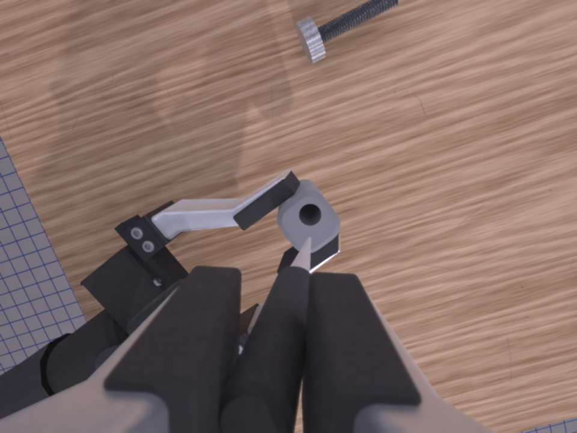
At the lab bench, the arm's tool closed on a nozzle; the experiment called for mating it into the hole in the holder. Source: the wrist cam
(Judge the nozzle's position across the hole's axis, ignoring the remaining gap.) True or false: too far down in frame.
True
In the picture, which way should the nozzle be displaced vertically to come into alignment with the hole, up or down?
Up
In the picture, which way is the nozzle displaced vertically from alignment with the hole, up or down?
Down
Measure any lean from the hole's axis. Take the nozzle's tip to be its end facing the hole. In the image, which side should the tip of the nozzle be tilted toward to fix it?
Left
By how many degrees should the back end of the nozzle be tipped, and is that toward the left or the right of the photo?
7°, toward the right.
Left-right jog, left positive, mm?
-1.1 mm
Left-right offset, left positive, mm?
1.1 mm
